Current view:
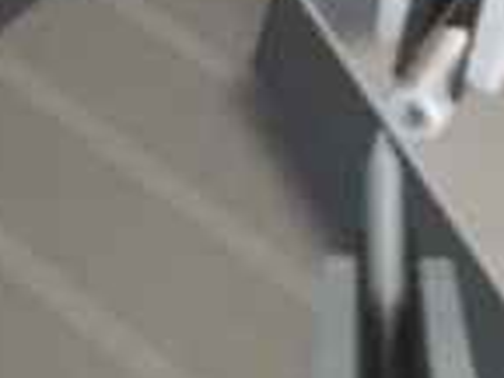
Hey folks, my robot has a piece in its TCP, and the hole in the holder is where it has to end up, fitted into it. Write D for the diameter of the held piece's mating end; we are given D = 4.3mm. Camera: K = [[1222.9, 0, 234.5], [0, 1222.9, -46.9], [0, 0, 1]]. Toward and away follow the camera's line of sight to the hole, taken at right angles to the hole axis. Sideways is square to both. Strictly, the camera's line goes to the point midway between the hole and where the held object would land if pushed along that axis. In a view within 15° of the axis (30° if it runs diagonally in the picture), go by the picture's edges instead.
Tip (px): (382, 129)
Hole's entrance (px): (409, 116)
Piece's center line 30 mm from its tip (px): (386, 344)
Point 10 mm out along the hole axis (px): (379, 158)
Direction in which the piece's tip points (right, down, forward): [0.07, -0.70, 0.71]
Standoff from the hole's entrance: 9.5 mm
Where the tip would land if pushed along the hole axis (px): (411, 90)
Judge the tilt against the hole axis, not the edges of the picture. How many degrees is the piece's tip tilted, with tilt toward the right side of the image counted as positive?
-29°
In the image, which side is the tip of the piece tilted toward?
Left
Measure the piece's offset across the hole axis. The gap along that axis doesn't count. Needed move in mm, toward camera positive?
-4.1 mm
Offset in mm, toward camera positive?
4.1 mm
